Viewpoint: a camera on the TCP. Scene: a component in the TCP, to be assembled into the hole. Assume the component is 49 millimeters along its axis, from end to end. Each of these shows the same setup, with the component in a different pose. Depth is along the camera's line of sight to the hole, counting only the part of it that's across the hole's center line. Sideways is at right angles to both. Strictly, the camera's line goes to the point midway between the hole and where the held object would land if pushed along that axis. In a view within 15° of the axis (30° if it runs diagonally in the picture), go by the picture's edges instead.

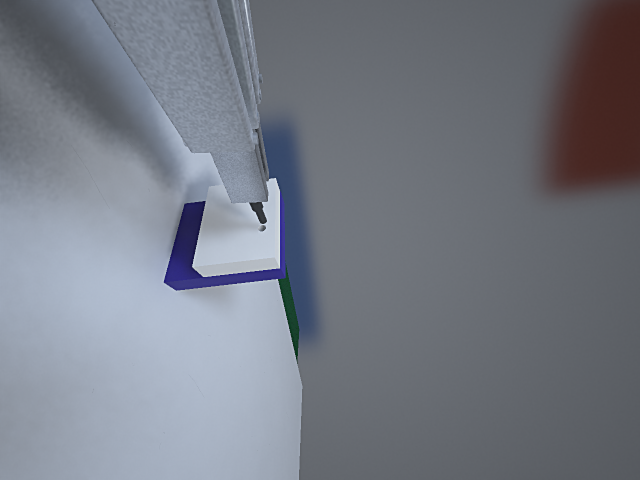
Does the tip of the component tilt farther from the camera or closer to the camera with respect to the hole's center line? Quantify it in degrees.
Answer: 3 deg closer
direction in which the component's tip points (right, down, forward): [0.09, 0.58, 0.81]
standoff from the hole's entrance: 7.8 mm

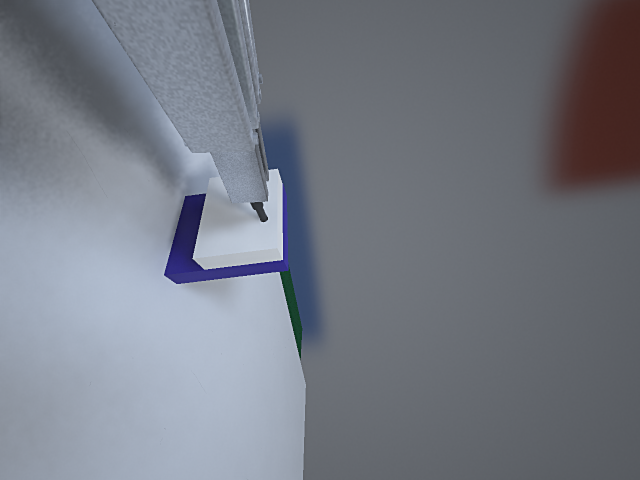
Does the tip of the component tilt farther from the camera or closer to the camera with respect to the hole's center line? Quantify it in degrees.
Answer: 0 deg
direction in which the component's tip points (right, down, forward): [0.10, 0.53, 0.84]
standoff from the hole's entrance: 0.2 mm

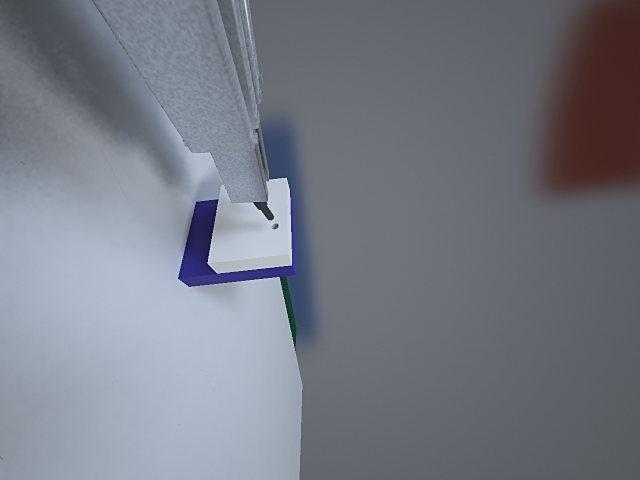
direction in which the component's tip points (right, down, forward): [0.26, 0.51, 0.82]
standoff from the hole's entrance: 12.3 mm

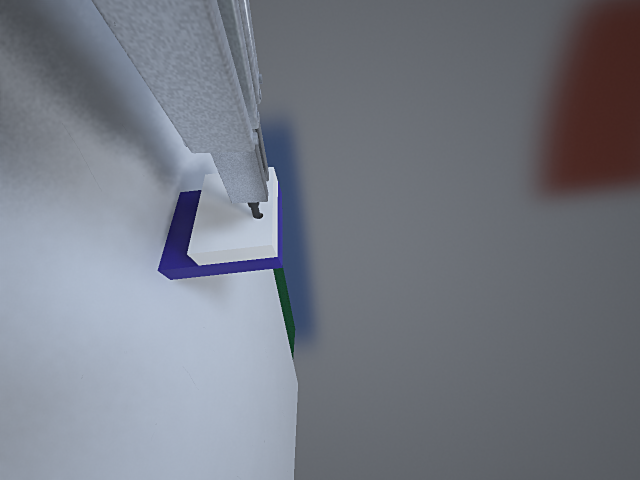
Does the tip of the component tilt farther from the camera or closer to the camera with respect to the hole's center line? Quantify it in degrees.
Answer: 7 deg farther
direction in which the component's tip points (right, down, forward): [-0.08, 0.48, 0.87]
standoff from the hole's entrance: 0.6 mm

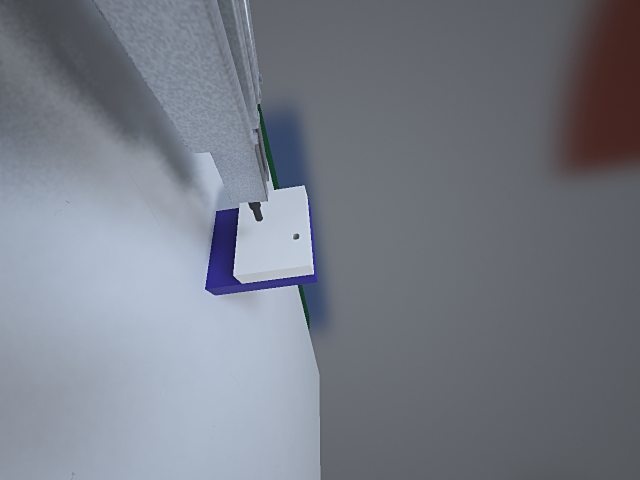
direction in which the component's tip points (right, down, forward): [-0.01, 0.54, 0.84]
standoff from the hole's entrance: 21.6 mm
